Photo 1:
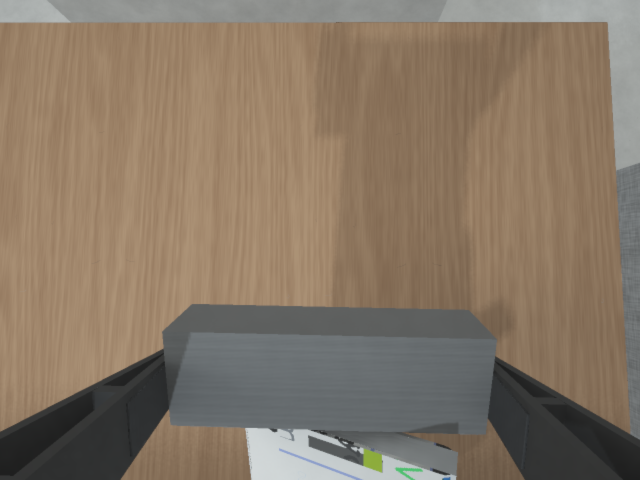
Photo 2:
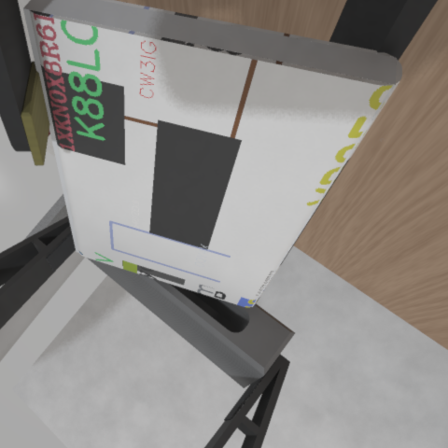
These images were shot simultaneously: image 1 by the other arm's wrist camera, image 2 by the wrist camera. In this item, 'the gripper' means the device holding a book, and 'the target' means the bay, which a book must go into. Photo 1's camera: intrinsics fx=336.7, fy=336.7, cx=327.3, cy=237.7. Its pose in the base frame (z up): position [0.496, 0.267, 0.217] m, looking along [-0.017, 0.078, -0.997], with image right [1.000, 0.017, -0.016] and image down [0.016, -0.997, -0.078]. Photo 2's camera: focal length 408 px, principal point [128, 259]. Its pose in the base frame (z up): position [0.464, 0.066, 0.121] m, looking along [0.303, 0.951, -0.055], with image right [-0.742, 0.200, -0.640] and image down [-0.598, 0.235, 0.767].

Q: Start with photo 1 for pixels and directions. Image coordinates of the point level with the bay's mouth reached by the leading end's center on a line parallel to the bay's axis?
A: [338, 418]
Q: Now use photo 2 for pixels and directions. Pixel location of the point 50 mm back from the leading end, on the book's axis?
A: [179, 181]
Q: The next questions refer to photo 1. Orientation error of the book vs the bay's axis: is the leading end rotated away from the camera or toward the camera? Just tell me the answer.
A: toward
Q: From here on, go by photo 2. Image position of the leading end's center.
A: [165, 270]
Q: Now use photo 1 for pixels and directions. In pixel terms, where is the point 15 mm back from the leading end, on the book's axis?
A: [339, 463]
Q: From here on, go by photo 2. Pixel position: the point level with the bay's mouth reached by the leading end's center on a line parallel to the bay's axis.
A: [164, 273]
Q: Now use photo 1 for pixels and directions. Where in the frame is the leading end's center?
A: [338, 426]
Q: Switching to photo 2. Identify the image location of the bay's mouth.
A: [169, 268]
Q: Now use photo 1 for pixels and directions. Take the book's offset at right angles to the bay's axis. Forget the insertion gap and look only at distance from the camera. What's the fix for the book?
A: Move it away from the camera.
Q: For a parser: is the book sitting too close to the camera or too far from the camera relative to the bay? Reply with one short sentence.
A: It is too close to the camera.
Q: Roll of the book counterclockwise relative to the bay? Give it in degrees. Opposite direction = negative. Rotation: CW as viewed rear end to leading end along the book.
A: 22
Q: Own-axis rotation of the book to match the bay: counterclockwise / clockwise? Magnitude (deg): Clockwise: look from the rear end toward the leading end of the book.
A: clockwise, 22 deg
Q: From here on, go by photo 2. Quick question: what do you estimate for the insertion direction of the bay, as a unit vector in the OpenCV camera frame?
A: [0.02, 0.43, 0.90]
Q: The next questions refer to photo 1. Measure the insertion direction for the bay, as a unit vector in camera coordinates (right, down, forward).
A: [0.01, -0.98, -0.19]
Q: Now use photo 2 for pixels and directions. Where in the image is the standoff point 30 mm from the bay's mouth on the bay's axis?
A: [176, 229]
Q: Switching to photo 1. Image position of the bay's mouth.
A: [338, 412]
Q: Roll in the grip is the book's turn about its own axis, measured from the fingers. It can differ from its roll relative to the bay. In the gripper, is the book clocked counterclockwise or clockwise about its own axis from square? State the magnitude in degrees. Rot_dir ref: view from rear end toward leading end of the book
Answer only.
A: clockwise, 20 deg
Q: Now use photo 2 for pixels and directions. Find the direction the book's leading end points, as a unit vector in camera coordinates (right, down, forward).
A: [0.00, 0.50, 0.86]
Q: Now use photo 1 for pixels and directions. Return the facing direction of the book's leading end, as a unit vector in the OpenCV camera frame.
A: [-0.03, -0.96, -0.26]
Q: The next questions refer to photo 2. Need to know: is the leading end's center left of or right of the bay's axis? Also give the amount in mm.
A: left, 1.6 mm
